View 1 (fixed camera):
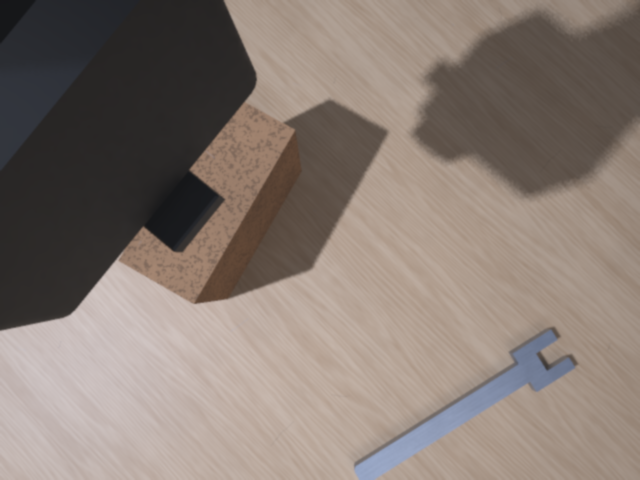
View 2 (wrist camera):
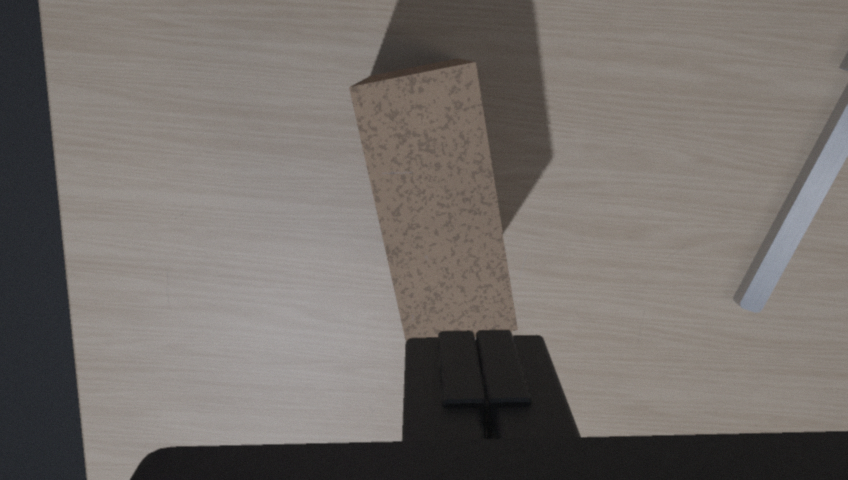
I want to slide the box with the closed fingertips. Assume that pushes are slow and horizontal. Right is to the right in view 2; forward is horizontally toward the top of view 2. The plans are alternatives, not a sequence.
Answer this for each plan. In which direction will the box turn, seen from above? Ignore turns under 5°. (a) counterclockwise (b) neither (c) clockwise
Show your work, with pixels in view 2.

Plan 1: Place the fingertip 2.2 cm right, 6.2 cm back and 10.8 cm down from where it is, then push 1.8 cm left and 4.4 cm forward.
Center of mass: (435, 188)
Path: (500, 362) to (458, 260)
The line of the push goes through the center of mass.
That leaves almost no lever to turn it.
Answer: b

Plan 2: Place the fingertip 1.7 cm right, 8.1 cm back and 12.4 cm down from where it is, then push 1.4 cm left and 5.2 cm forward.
Center of mass: (435, 188)
Path: (483, 383) to (454, 272)
Looking along the push, its line passes 0.1 cm left of the center of mass.
That leaves almost no lever to turn it.
Answer: b
